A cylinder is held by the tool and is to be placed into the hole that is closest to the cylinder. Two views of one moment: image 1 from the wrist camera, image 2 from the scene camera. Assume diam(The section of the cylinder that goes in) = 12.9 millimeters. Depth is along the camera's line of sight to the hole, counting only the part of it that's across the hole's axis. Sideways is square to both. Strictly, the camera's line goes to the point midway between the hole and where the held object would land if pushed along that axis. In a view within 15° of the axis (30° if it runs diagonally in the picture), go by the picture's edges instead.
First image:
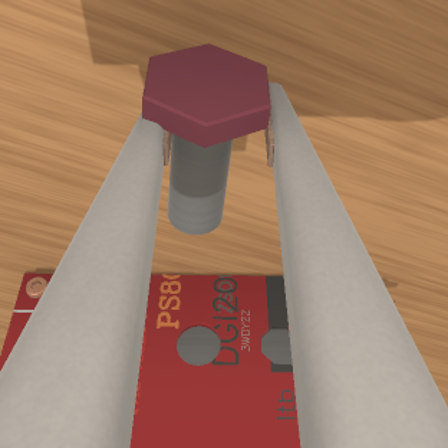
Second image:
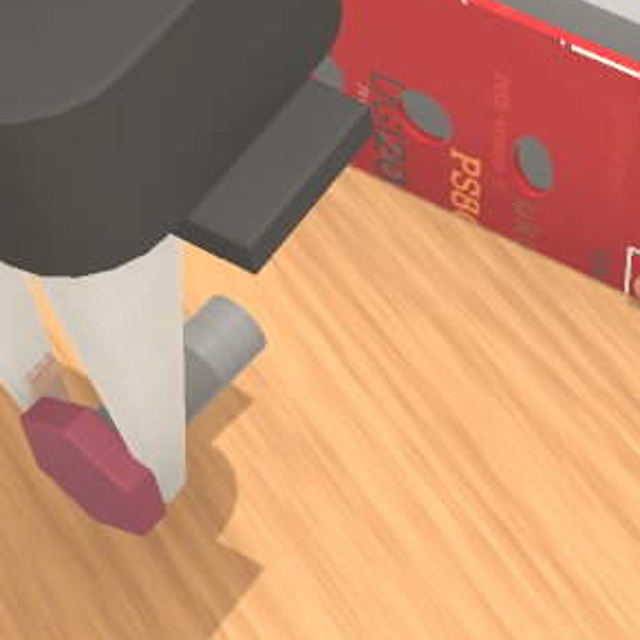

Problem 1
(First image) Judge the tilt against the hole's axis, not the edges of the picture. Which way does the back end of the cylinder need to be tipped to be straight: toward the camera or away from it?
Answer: The back end needs to be tipped toward the camera.

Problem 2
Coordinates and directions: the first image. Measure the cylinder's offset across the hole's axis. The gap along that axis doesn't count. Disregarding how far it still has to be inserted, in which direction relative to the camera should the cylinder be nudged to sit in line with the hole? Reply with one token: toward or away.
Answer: toward

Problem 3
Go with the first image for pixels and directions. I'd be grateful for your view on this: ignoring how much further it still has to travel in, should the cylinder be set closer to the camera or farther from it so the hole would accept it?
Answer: closer

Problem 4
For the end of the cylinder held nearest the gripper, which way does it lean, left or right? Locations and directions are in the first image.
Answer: right

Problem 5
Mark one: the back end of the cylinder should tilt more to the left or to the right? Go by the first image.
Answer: left
